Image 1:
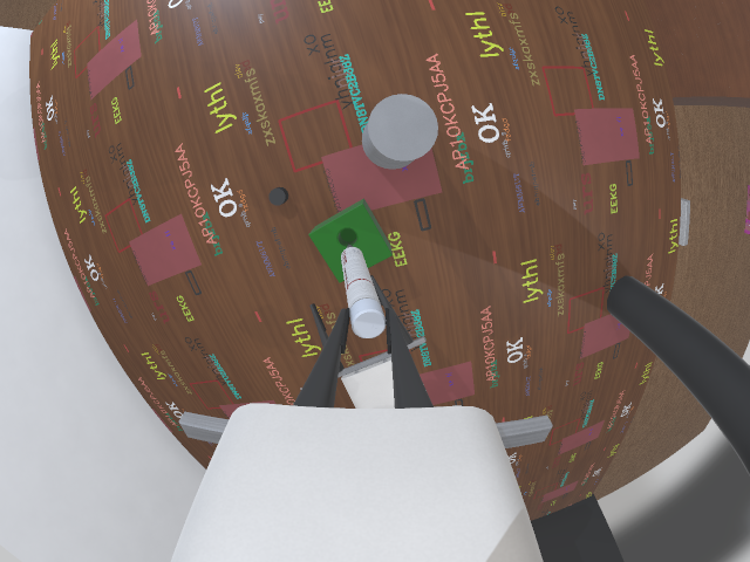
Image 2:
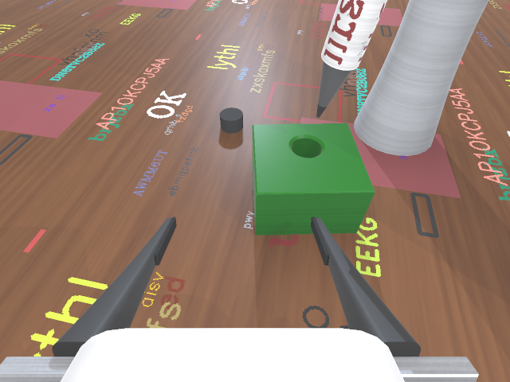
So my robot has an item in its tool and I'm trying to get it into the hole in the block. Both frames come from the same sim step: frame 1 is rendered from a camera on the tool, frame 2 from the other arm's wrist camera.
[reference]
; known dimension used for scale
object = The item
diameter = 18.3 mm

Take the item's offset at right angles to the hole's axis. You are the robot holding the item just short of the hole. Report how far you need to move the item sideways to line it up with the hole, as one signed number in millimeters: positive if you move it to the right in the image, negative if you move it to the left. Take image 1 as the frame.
-3.5 mm
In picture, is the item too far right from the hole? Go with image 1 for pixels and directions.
Yes
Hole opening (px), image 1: [347, 238]
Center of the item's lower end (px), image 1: [348, 244]
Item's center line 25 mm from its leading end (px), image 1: [351, 253]
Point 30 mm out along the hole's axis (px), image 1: [344, 246]
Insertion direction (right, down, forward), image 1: [0.00, -0.39, 0.92]
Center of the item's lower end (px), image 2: [318, 116]
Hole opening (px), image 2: [306, 145]
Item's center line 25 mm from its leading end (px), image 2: [333, 77]
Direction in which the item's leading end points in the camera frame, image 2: [-0.13, 0.59, 0.79]
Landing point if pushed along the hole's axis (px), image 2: [312, 147]
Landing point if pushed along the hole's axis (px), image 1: [350, 238]
